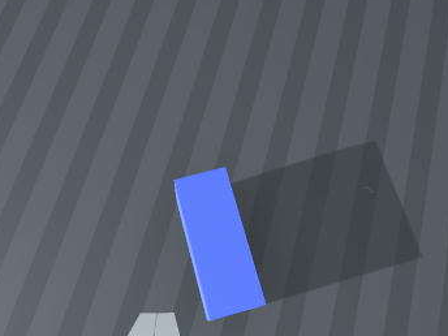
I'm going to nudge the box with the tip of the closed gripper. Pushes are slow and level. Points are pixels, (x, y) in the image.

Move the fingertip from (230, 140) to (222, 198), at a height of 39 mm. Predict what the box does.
It slides along with almost no turn.

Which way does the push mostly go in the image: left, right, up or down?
down
